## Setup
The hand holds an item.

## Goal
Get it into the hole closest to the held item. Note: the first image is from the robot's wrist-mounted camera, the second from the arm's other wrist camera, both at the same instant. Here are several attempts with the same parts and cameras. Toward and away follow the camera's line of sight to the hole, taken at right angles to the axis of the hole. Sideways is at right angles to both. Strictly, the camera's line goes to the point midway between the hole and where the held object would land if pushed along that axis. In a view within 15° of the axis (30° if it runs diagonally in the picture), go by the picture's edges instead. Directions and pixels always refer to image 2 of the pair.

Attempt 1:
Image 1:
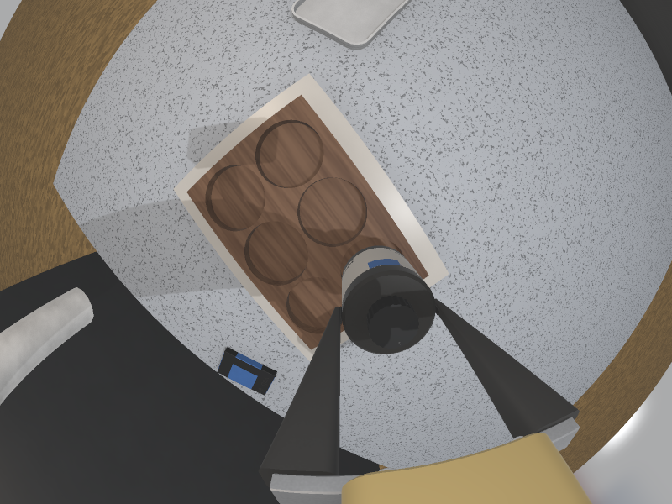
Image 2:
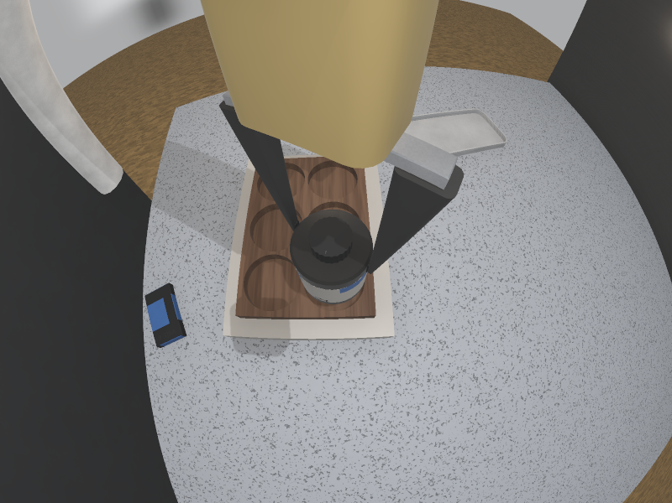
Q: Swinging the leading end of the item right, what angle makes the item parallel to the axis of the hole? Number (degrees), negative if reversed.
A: 0
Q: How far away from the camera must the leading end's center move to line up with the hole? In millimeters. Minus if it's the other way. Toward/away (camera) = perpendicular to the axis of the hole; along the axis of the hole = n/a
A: 0.0
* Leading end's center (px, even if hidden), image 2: [333, 273]
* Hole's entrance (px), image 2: [334, 281]

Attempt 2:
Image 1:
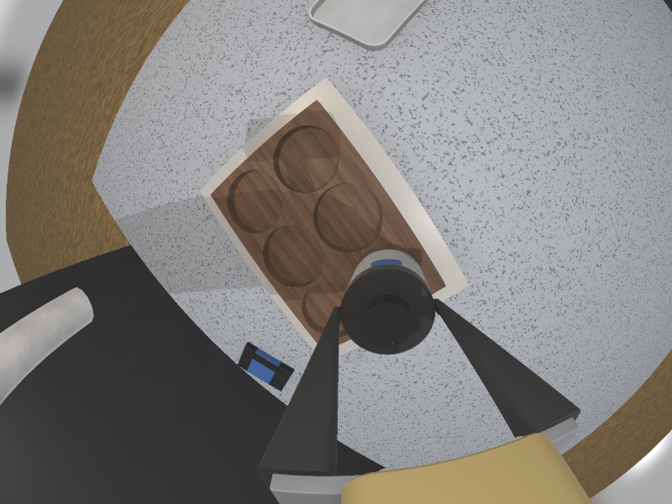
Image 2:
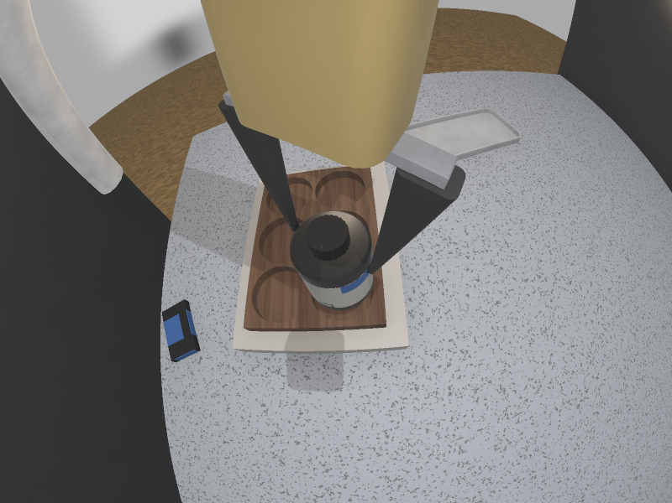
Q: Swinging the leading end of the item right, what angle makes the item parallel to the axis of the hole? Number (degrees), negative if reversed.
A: 2
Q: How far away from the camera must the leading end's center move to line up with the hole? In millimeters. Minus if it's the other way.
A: -2.0
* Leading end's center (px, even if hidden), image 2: [340, 280]
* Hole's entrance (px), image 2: [341, 290]

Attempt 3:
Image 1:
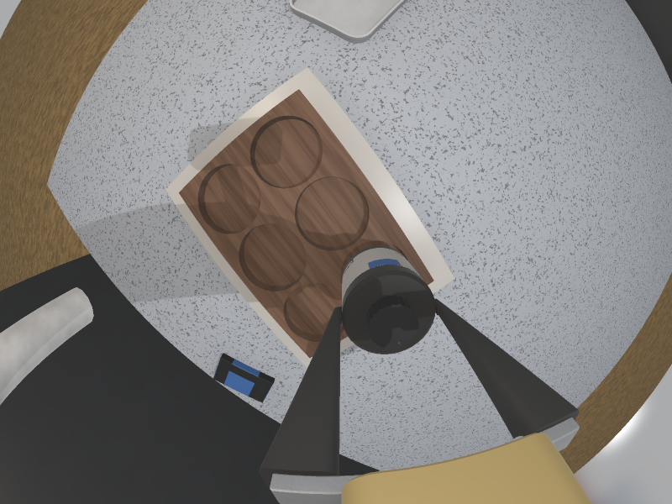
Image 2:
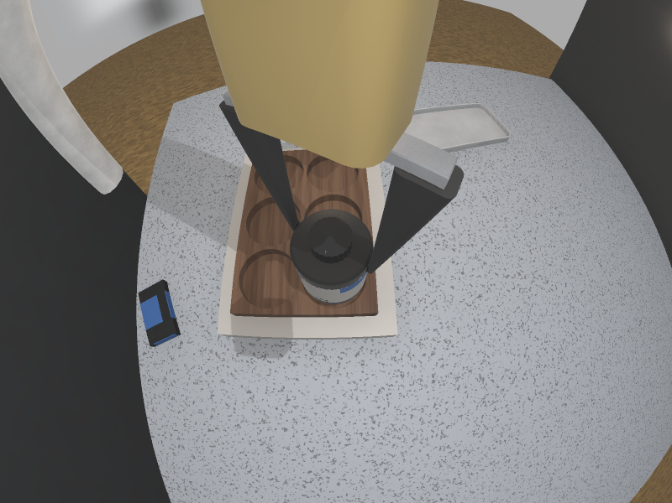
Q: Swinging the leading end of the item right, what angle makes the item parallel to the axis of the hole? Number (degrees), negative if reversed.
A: 0
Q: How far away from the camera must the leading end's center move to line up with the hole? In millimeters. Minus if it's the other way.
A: 0.1
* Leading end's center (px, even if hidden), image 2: [333, 273]
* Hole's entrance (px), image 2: [333, 276]
